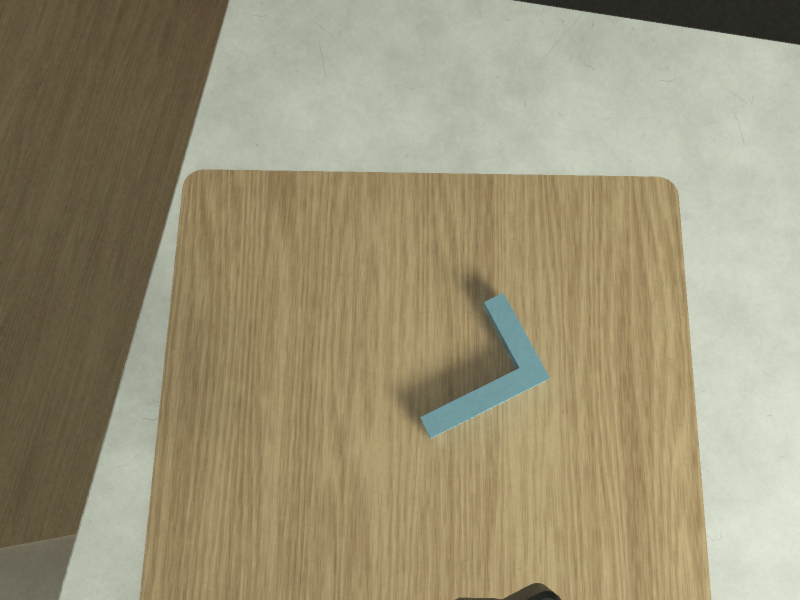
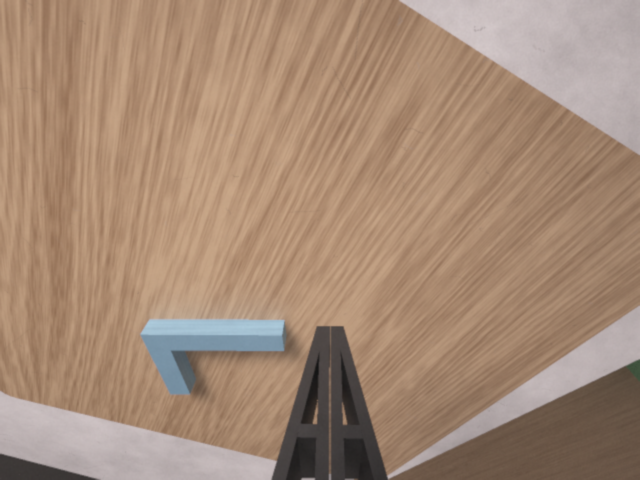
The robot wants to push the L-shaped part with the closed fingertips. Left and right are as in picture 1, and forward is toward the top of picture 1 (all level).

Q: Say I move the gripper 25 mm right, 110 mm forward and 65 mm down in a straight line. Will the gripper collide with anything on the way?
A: No.
